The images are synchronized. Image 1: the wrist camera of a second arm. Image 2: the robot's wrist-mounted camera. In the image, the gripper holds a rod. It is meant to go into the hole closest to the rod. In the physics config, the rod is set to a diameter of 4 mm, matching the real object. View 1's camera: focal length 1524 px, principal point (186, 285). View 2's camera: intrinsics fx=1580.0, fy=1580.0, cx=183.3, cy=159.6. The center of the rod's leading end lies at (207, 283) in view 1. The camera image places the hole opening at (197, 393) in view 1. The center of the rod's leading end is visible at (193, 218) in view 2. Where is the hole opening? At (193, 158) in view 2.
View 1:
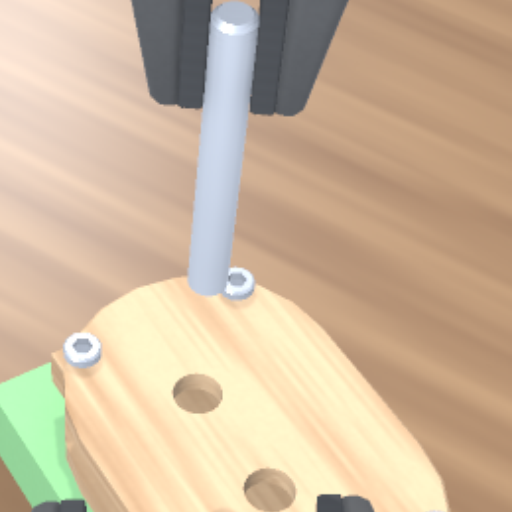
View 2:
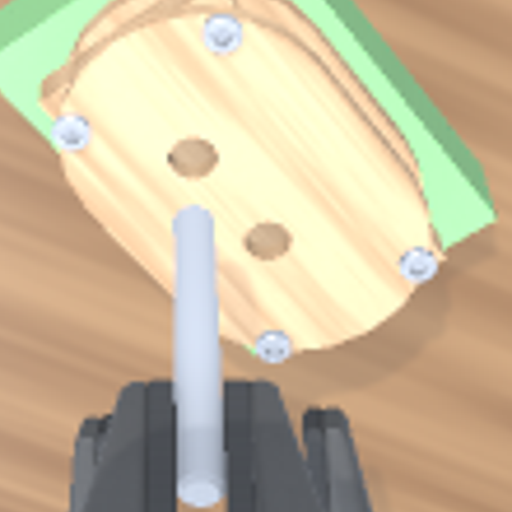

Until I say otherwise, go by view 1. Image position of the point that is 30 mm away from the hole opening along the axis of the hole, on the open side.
(216, 195)
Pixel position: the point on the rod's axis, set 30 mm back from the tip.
(230, 63)
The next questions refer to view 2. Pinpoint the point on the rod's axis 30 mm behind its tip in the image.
(200, 442)
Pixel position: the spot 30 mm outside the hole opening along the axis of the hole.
(196, 341)
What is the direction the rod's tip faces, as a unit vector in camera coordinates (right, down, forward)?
[-0.01, -0.60, 0.80]
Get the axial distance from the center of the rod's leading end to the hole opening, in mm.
14.6 mm
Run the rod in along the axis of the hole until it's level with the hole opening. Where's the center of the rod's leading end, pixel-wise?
(192, 136)
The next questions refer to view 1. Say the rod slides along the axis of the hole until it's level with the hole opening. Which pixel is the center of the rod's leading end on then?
(198, 373)
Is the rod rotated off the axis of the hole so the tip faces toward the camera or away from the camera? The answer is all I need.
Away
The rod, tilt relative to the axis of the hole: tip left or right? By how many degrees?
0°
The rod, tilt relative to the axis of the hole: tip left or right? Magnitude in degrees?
0°
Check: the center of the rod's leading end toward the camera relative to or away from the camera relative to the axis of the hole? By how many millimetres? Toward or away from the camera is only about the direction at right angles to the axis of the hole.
Away, 2.7 mm
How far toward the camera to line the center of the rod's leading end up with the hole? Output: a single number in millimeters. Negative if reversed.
2.7
